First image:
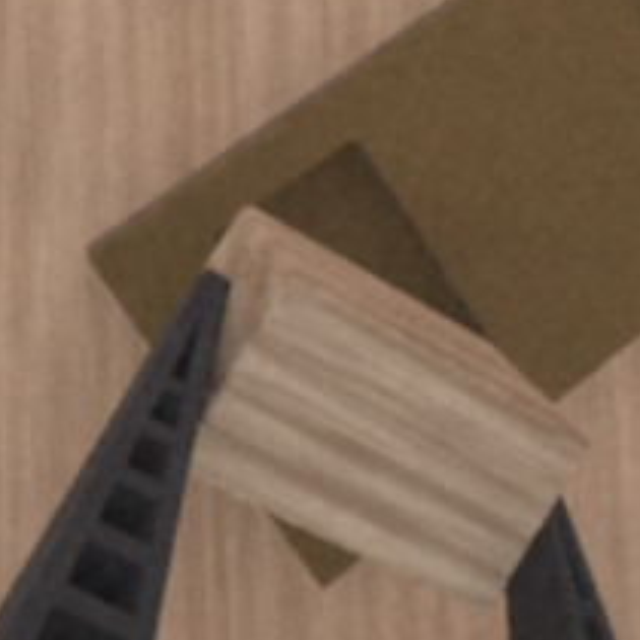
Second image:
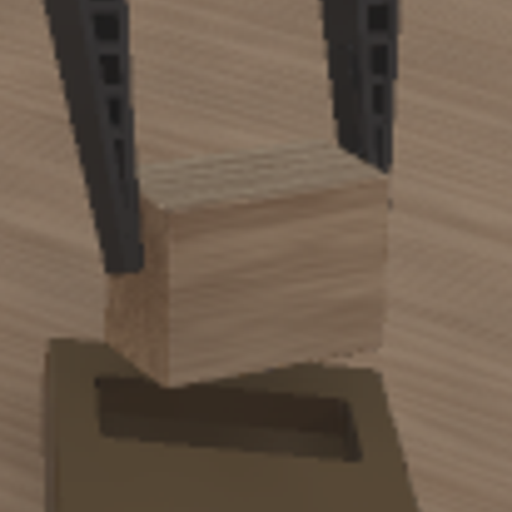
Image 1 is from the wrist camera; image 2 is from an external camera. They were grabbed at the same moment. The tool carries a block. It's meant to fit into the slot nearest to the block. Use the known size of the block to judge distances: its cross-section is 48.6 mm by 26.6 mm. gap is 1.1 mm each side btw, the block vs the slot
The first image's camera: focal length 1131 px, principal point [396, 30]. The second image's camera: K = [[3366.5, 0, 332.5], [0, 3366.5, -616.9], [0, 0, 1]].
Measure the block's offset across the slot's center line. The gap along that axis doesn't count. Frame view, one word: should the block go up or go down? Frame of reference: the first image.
up
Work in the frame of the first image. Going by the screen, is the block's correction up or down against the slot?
The correction is up on the screen.
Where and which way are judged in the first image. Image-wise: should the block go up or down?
Up
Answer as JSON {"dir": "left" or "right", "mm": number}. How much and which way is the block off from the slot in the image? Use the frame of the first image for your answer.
{"dir": "left", "mm": 8.8}
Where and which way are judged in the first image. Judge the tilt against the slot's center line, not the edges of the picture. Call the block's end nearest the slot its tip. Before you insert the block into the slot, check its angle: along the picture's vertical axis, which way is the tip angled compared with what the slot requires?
Up
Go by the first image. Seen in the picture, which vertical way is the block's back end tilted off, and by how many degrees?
Down, 6°
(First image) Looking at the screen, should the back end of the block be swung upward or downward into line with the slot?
upward
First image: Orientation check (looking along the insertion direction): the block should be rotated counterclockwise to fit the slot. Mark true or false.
False
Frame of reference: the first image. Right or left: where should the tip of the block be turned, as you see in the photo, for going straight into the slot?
right
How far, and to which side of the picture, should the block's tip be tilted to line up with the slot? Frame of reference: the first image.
2° to the right
